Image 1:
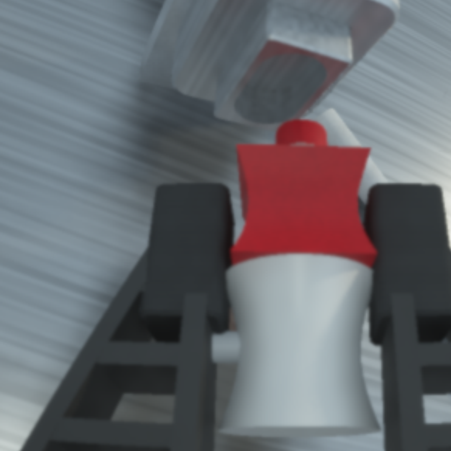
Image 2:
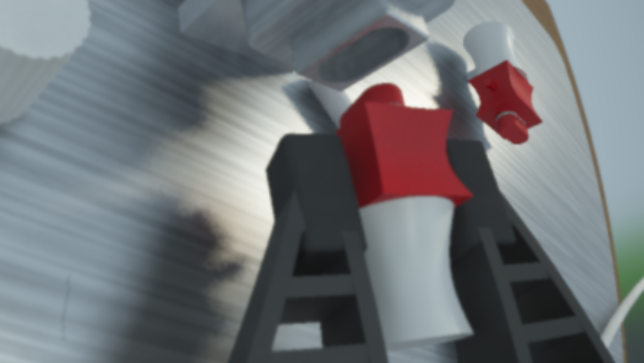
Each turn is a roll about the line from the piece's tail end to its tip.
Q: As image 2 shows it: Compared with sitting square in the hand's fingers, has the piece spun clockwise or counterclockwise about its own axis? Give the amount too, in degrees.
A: 2.8° clockwise
